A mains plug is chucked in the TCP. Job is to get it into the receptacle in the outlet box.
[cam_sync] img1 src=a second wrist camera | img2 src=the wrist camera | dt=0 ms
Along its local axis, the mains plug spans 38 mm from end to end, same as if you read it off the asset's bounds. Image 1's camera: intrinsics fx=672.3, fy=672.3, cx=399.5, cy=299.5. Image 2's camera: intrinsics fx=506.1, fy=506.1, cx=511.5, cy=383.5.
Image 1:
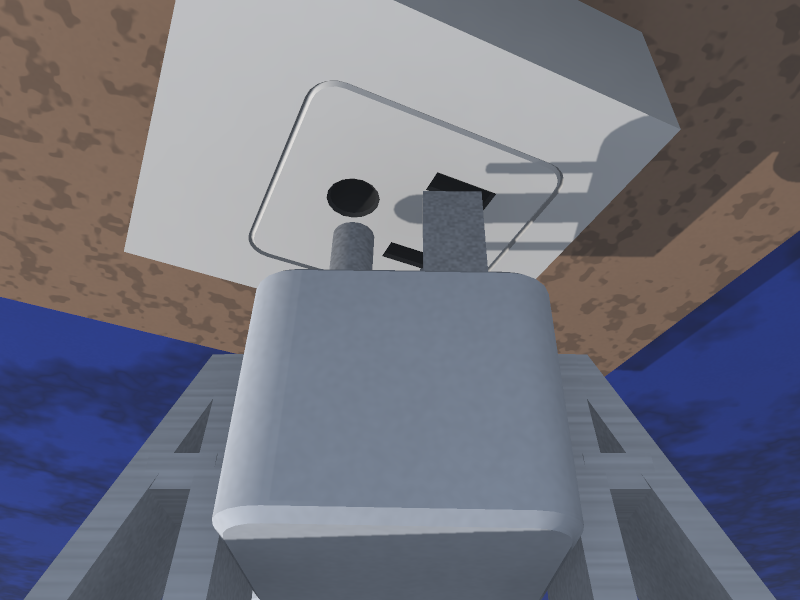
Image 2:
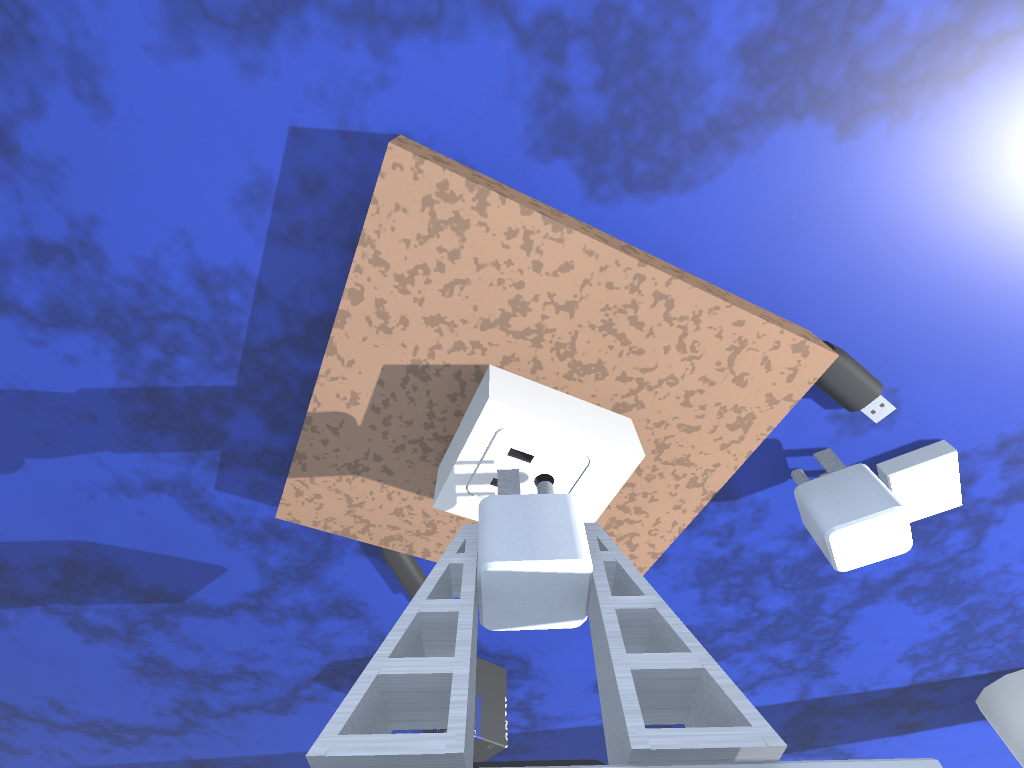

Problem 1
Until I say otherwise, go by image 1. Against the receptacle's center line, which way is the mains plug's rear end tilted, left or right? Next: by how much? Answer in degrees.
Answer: Left, 0.7 deg
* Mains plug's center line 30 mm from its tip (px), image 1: [399, 479]
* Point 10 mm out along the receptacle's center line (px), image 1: [397, 277]
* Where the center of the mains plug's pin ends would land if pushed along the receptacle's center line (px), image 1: [404, 210]
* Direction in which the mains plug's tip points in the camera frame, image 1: [0.02, -0.78, 0.62]
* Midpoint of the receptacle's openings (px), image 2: [527, 475]
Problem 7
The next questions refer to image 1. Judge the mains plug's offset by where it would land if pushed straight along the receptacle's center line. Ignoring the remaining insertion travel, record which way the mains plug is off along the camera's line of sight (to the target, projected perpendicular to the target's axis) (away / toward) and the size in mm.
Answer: Toward, 0.6 mm
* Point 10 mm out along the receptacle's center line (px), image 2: [528, 499]
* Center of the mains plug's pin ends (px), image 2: [525, 486]
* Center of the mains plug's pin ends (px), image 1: [404, 234]
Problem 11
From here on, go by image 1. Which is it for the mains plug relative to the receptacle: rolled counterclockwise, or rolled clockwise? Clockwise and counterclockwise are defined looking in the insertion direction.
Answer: Counterclockwise
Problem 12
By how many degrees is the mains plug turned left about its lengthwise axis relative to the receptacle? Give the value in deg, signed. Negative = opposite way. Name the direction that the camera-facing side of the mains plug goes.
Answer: 24.8
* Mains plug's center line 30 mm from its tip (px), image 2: [532, 569]
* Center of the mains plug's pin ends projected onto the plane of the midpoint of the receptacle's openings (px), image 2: [524, 477]
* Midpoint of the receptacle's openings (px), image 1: [398, 213]
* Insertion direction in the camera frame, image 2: [-0.02, -0.52, 0.85]
